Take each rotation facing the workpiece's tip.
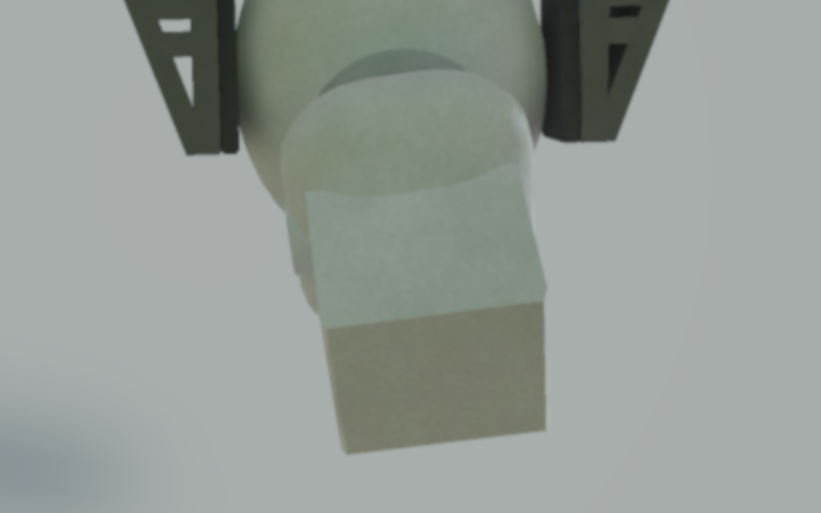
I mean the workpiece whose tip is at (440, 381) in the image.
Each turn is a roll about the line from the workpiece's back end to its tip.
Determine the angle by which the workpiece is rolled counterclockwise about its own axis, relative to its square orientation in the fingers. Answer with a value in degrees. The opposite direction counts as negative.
8
